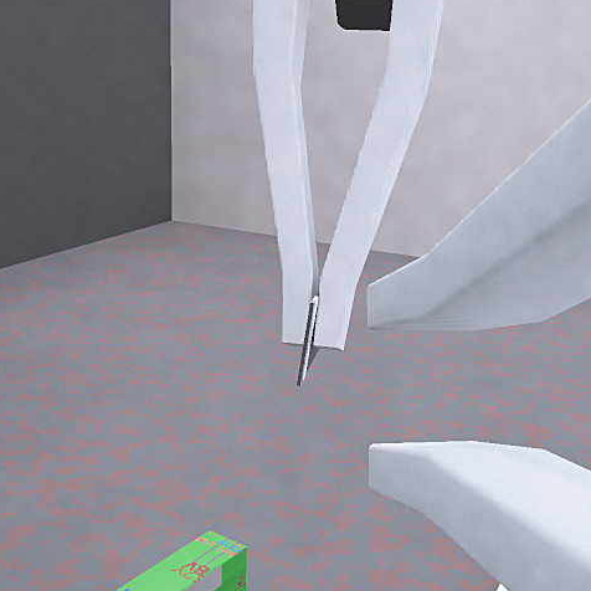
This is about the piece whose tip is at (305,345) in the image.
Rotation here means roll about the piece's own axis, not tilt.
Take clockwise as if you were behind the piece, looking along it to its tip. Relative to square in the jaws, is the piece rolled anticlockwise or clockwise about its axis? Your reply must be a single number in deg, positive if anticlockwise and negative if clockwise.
6
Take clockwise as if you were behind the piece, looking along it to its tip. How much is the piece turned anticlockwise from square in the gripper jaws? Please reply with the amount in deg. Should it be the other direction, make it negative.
6
